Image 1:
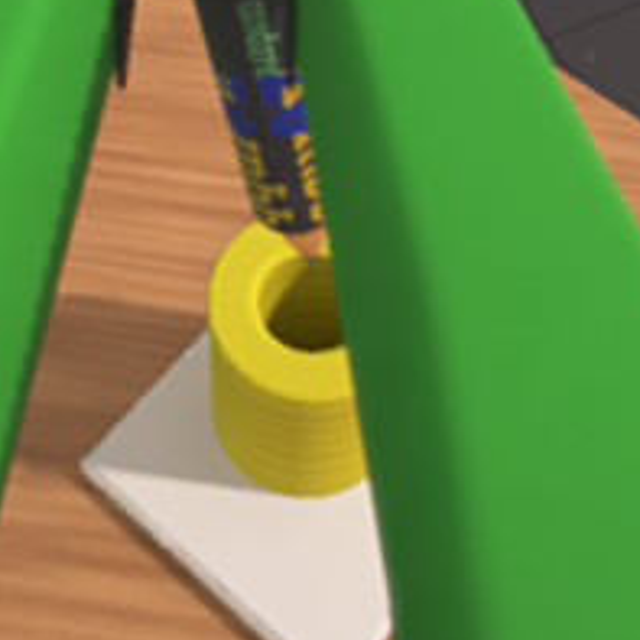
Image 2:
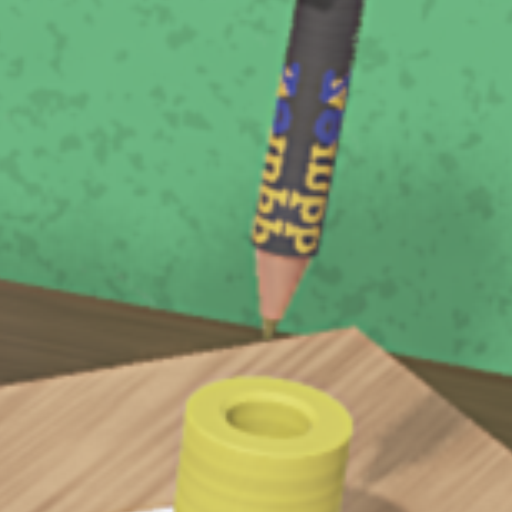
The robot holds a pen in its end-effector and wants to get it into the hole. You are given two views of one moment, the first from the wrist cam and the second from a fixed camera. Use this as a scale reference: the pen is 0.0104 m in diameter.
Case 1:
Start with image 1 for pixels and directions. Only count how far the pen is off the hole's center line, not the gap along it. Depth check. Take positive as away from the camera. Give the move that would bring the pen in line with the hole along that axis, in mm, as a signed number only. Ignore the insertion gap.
+2.0
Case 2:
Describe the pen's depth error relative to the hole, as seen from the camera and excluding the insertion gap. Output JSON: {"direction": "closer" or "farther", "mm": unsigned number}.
{"direction": "closer", "mm": 2.0}
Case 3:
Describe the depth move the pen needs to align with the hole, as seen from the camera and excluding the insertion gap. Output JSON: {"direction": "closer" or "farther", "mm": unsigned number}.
{"direction": "farther", "mm": 2.0}
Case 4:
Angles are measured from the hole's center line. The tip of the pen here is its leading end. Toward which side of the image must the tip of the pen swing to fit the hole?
Left
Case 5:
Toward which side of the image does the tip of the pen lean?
Right
